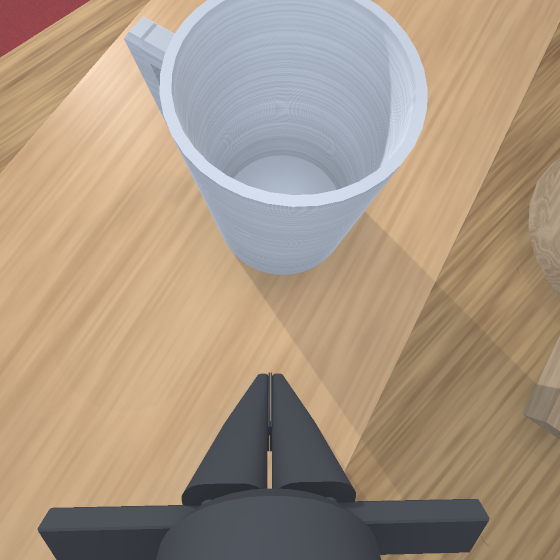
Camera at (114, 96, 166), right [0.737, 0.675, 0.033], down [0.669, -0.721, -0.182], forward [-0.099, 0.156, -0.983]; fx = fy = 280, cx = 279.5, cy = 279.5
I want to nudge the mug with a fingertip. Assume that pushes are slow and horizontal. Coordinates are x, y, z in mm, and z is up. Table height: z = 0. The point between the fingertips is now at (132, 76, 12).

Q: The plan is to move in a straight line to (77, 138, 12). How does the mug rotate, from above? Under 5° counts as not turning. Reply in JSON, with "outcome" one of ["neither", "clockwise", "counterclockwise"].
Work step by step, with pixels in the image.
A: The push goes from (270, 384) to (273, 232).
In the image, it goes mostly up.
The center of mass is at (275, 171). Projected to the push's height, it's at (274, 198).
The push's line passes through the center of mass.
Pushing up, through the center of mass, slides it with almost no turn.
Answer: {"outcome": "neither"}

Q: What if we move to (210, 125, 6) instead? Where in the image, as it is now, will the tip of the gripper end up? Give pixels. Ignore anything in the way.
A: (435, 413)
